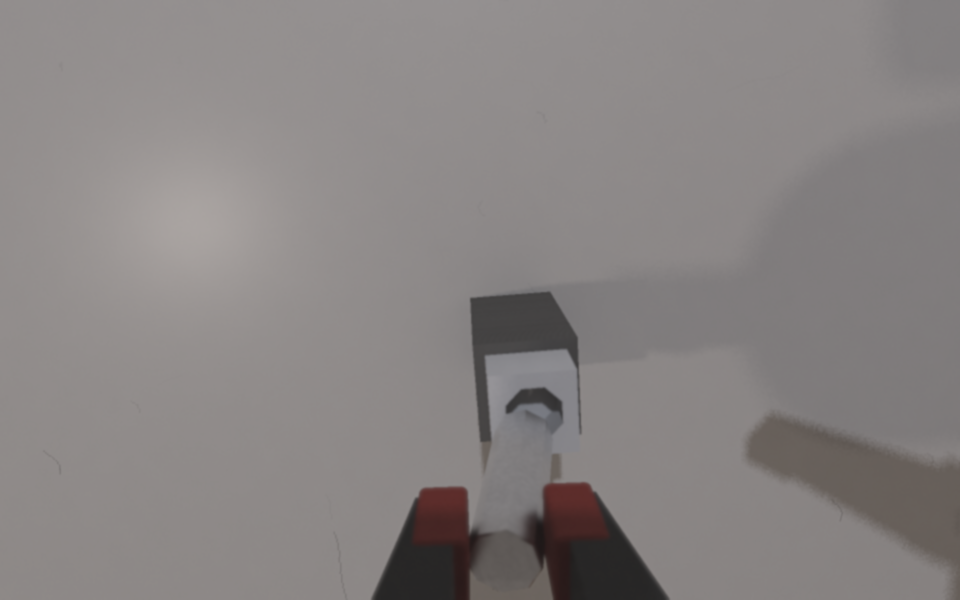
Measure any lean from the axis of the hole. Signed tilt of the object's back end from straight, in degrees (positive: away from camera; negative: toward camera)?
+3°
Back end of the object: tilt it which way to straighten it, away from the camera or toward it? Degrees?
Toward the camera, 3°
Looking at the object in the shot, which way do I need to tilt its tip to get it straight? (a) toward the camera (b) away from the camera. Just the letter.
b
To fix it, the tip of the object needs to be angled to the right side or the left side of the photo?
It needs to be angled to the left side.
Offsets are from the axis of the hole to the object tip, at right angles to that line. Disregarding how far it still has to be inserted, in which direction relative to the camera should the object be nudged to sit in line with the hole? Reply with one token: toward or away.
toward
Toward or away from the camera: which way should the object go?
Toward the camera
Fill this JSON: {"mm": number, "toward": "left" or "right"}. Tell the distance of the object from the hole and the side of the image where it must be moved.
{"mm": 3.3, "toward": "right"}
